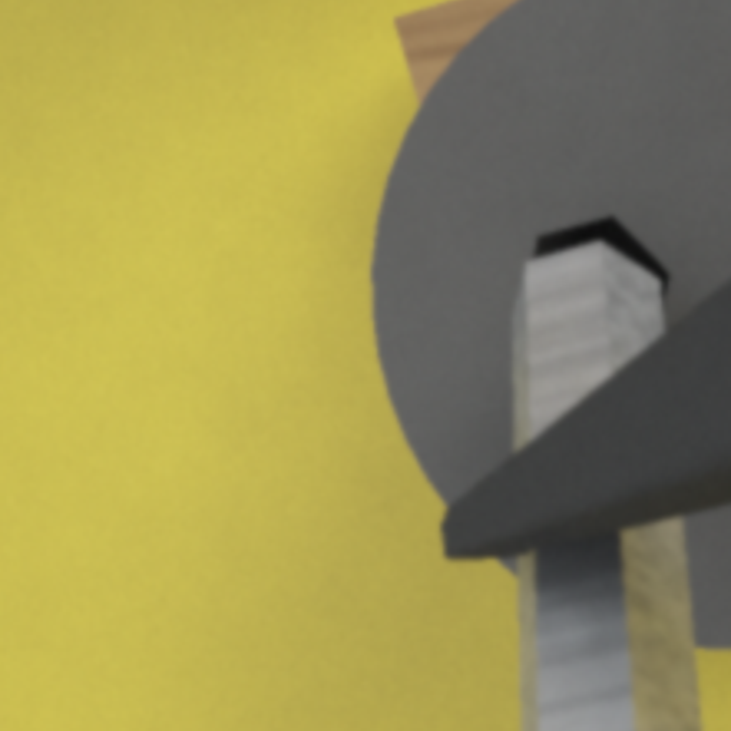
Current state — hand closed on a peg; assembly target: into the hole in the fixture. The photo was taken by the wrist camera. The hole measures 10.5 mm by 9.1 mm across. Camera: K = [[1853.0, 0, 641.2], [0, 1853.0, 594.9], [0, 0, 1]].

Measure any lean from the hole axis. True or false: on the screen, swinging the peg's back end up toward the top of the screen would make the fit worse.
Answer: False
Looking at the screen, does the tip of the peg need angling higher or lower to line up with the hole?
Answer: Lower
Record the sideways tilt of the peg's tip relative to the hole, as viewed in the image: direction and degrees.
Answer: Left, 13°
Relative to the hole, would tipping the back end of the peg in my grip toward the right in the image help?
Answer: No
